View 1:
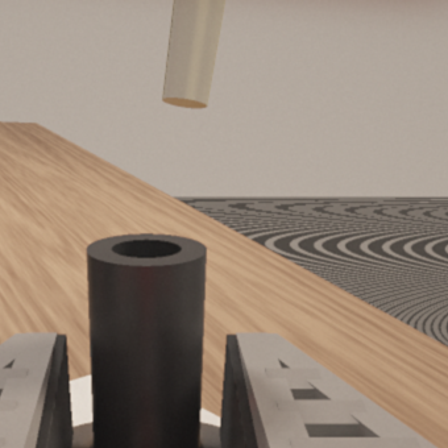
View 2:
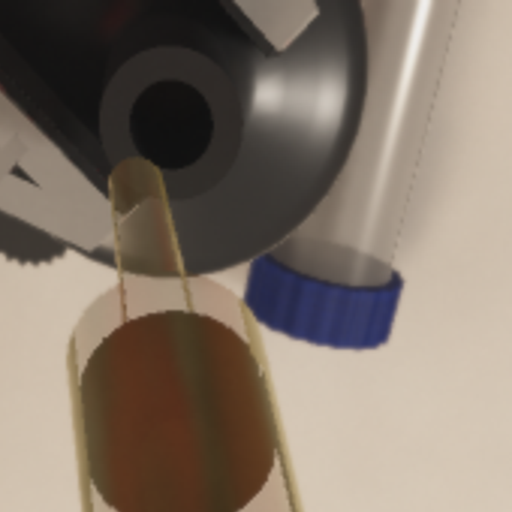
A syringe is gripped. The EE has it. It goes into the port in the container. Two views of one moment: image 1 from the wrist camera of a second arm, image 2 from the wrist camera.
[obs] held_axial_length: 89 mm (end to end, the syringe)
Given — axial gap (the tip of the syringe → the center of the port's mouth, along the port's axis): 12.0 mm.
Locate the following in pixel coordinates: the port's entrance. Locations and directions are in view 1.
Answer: (146, 248)
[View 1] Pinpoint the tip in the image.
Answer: (184, 103)
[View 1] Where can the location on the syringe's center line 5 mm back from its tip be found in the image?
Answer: (194, 37)
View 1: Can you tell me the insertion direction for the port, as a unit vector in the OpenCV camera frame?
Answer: [0.00, 0.91, 0.42]
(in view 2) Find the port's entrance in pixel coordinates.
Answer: (171, 125)
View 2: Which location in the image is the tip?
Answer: (135, 183)
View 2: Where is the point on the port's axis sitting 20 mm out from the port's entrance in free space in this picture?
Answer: (174, 180)
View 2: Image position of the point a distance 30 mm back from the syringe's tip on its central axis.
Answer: (180, 445)
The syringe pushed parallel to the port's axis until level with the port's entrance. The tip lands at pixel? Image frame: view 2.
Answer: (137, 150)
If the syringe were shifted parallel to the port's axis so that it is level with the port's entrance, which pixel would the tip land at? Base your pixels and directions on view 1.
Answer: (181, 250)
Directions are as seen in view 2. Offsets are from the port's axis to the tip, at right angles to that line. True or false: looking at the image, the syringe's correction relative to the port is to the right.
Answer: True
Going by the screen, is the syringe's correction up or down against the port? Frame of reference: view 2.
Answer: The correction is up on the screen.
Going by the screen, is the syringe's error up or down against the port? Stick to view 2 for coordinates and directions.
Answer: The error is down on the screen.
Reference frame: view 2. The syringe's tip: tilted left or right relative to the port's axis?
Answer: left
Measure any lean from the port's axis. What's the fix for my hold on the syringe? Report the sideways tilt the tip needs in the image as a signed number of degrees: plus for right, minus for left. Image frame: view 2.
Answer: 4°
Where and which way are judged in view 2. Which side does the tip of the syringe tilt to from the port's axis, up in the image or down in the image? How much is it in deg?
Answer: up, 16°
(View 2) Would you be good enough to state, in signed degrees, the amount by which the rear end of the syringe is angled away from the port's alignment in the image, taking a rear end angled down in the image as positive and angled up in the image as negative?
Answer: +16°
